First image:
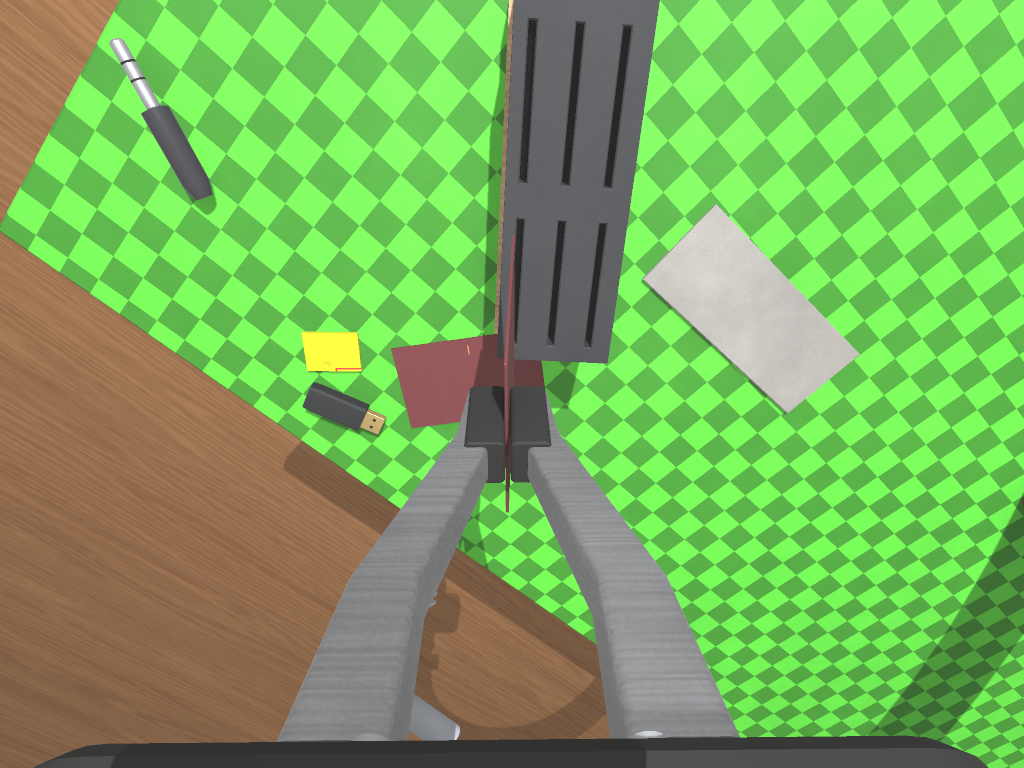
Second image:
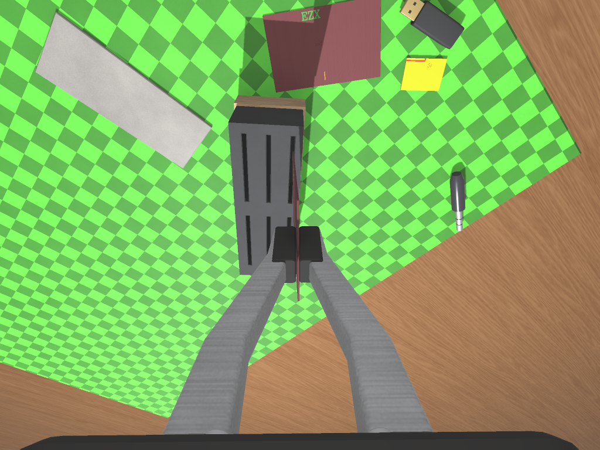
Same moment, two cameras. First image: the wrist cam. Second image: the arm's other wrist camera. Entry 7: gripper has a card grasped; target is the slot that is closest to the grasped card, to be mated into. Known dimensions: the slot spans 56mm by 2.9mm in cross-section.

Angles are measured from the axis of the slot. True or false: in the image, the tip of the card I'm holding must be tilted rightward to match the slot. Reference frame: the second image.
True
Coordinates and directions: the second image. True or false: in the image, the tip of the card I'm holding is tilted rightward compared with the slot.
False
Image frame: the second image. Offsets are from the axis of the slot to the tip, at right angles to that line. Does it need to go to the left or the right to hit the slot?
left
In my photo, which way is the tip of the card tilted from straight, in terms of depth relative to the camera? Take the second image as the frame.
Away from the camera
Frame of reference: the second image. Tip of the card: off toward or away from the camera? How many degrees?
Away, 10.2°
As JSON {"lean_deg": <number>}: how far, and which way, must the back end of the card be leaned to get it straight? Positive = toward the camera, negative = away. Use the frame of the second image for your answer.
{"lean_deg": -10.2}
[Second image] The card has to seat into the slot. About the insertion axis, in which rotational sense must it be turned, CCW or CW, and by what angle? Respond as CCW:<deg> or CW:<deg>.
CW:3.3
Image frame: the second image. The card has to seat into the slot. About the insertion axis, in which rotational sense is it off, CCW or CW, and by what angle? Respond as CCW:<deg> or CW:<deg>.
CCW:3.3
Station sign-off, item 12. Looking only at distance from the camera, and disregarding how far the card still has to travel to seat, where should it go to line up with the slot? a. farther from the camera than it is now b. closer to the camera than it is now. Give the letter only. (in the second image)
b
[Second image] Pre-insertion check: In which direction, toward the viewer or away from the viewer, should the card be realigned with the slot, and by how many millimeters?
Toward the viewer, 0.8 mm
